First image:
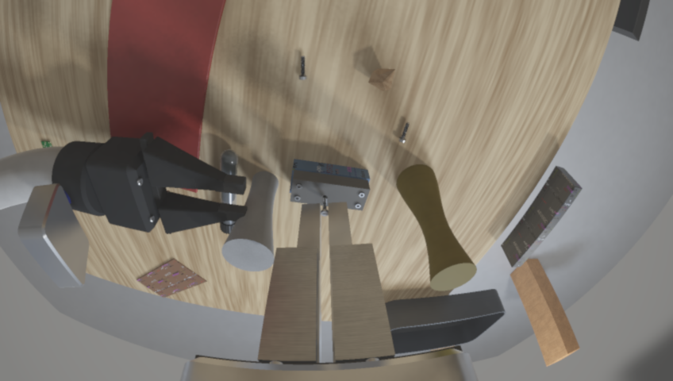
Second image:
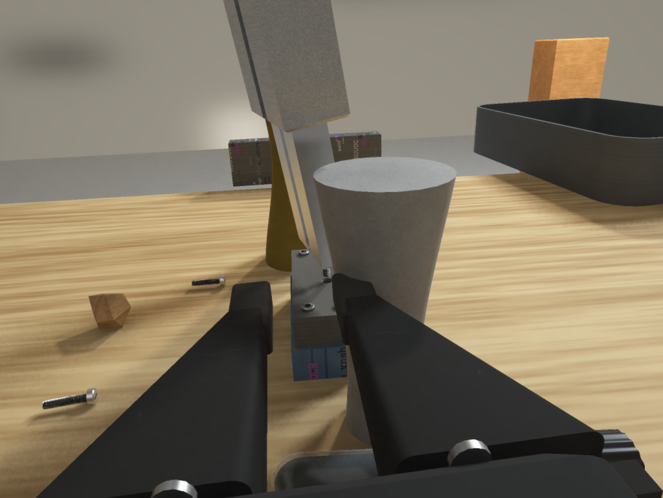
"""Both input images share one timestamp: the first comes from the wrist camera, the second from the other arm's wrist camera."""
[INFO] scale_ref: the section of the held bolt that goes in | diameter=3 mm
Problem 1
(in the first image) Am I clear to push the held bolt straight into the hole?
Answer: Yes. It's lined up and straight, so push it straight in.
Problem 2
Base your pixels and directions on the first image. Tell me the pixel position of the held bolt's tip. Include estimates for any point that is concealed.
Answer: (324, 199)
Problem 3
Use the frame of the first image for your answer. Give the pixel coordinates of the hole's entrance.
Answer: (324, 197)
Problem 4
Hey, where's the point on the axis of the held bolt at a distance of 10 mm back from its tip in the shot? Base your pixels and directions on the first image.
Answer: (324, 207)
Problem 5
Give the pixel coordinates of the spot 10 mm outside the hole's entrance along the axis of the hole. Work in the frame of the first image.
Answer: (324, 206)
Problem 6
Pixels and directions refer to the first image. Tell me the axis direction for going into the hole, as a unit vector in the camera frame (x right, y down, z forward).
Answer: [-0.04, -0.63, 0.77]
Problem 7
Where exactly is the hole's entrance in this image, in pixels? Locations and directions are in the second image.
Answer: (326, 280)
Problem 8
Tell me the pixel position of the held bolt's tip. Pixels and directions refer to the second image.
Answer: (326, 275)
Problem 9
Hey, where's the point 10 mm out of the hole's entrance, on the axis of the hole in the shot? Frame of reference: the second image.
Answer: (325, 257)
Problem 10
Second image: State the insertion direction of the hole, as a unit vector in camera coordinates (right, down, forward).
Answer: [0.04, 0.92, 0.39]
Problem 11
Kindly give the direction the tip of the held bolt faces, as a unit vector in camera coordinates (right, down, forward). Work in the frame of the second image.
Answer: [0.04, 0.92, 0.39]
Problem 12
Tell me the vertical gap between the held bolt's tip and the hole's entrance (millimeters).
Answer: 2.1
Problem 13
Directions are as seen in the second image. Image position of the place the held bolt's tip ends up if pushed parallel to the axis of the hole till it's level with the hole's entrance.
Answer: (326, 280)
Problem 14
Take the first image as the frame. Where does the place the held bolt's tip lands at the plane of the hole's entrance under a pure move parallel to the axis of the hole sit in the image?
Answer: (324, 197)
